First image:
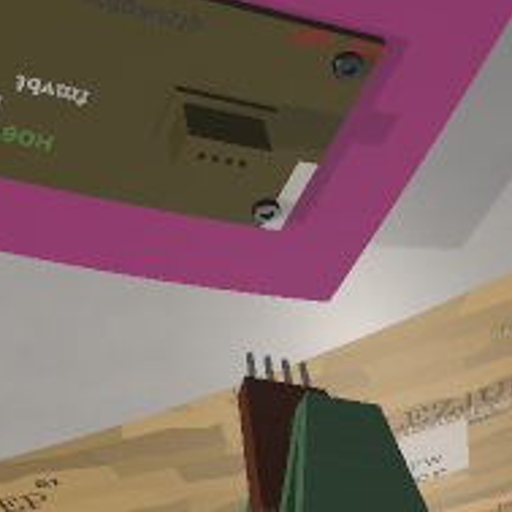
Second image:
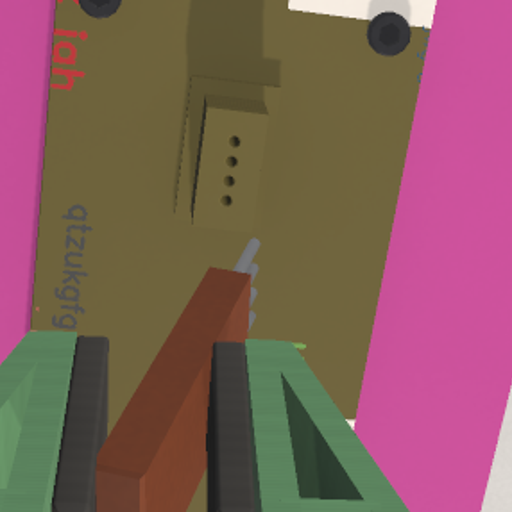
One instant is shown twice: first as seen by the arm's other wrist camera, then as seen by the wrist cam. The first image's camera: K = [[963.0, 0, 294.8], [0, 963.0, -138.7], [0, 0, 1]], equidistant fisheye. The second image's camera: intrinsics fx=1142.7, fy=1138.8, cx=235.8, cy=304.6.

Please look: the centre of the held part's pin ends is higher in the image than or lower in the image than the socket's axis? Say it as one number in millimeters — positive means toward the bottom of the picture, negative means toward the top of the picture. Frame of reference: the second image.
-1
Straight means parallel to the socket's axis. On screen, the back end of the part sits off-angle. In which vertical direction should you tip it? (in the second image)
Up
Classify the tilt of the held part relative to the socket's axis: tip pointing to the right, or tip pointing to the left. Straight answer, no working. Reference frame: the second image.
Right
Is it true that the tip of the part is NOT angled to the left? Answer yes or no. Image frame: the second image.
yes
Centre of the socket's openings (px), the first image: [223, 160]
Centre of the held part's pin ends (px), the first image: [276, 359]
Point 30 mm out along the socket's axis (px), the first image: [254, 293]
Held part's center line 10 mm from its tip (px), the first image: [283, 401]
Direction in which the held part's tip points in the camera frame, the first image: [-0.11, -0.08, 0.99]
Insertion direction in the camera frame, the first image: [-0.21, -0.42, 0.88]
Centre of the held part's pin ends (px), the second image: [252, 280]
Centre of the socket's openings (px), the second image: [229, 171]
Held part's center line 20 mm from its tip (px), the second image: [184, 409]
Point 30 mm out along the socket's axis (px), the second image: [243, 246]
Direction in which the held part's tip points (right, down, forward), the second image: [0.27, -0.51, 0.82]
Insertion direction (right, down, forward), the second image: [-0.05, -0.36, 0.93]
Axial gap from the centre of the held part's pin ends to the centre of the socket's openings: 42 mm
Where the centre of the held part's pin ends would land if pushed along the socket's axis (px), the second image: [230, 164]
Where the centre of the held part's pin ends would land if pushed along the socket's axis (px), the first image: [227, 160]
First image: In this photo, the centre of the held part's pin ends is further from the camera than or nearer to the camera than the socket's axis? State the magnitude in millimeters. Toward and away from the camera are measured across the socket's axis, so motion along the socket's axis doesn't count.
0 mm
